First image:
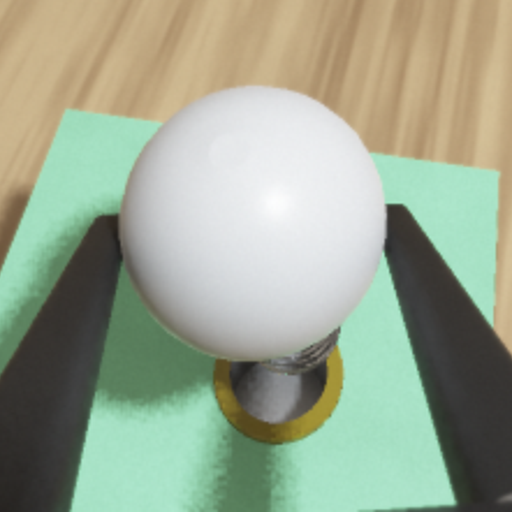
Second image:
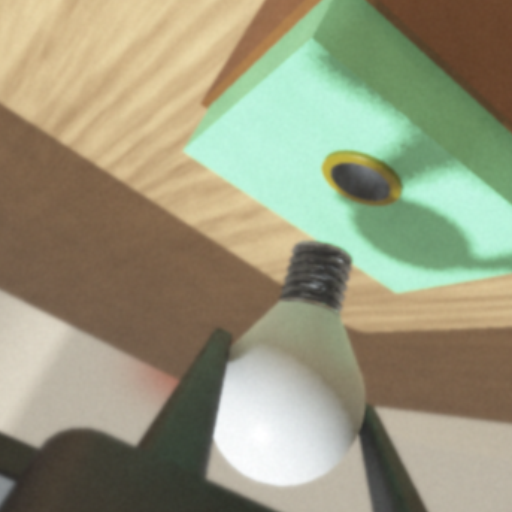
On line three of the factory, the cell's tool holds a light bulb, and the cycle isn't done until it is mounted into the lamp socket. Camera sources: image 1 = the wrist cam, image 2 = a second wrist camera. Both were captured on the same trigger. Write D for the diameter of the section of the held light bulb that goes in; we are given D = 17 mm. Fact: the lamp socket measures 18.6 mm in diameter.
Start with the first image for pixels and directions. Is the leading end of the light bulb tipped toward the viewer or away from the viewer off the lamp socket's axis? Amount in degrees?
Away, 1 degree
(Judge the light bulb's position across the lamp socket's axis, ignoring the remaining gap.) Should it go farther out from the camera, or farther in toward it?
Farther out from the camera, 2.3 mm.
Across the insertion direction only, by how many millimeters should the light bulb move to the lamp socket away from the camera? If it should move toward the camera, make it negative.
+2.3 mm
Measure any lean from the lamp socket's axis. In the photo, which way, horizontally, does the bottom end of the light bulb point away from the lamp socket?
Right
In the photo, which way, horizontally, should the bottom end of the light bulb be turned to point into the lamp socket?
Left
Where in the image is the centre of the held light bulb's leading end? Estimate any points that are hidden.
(293,326)
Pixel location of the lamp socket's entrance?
(278,371)
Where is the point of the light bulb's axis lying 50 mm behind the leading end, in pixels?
(239,178)
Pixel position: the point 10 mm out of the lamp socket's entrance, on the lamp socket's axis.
(278,350)
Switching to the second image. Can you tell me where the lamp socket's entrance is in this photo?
(360,182)
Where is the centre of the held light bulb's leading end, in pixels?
(323,252)
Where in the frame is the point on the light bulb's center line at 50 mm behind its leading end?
(275,449)
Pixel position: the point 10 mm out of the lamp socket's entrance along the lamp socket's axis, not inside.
(348,210)
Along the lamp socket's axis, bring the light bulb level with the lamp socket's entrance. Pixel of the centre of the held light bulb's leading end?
(356,175)
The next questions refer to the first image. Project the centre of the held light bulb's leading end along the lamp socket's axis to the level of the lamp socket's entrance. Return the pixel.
(292,383)
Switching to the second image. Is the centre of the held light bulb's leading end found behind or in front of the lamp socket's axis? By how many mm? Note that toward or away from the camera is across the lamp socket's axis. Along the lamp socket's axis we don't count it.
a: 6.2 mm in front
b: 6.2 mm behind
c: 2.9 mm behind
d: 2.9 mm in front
d
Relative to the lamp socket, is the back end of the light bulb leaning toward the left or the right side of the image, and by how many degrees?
Toward the right side, 9 degrees
